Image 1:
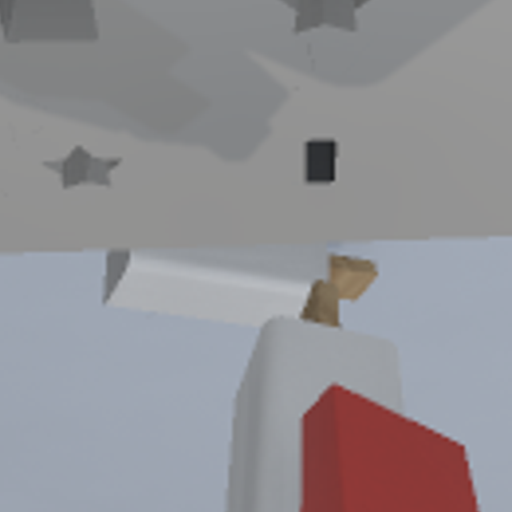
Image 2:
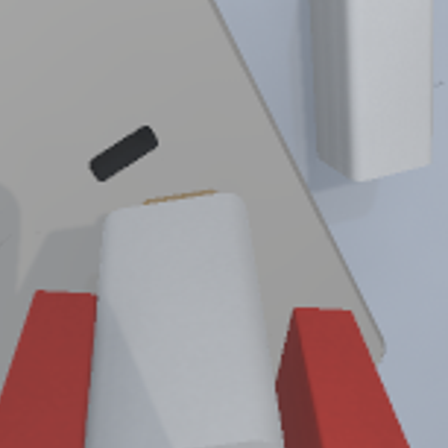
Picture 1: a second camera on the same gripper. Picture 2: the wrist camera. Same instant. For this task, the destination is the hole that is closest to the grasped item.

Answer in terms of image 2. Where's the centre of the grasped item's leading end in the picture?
[180, 204]
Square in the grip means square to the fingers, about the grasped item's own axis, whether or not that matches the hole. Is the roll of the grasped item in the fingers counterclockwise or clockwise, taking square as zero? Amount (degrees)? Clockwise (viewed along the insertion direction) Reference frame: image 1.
Counterclockwise, 16.0°
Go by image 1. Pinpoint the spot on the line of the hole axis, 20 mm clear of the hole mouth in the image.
[327, 293]
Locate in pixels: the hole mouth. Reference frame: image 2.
[123, 153]
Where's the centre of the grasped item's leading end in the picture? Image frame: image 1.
[315, 310]
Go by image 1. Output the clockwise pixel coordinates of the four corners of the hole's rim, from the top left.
[305, 139], [336, 138], [334, 183], [304, 184]
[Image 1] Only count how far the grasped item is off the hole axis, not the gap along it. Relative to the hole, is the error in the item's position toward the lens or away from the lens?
Away from the lens
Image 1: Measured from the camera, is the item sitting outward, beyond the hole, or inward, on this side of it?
Outward
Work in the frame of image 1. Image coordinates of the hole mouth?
[320, 162]
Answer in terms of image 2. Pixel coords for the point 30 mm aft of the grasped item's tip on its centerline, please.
[188, 367]
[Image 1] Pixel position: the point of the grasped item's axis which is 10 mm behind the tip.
[315, 369]
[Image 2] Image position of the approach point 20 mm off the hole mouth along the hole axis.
[161, 198]
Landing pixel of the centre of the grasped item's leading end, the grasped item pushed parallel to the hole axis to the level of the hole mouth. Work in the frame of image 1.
[308, 169]
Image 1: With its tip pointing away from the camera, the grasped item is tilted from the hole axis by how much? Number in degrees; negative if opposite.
20.8
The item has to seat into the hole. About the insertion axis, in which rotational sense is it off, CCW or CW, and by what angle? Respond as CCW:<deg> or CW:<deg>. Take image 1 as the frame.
CW:16.4
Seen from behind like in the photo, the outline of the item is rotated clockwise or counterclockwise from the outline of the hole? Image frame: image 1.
clockwise
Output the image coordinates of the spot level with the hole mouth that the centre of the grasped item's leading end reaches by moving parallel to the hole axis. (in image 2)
[138, 155]
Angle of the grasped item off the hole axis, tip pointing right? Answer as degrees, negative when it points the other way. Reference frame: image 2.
16.6
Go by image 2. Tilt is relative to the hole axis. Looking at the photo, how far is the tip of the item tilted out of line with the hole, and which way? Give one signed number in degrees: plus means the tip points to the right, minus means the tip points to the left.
16.6°
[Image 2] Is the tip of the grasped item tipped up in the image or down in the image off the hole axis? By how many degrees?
Up, 12.3°
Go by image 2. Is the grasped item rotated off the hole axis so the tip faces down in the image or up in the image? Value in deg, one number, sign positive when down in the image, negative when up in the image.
-12.3
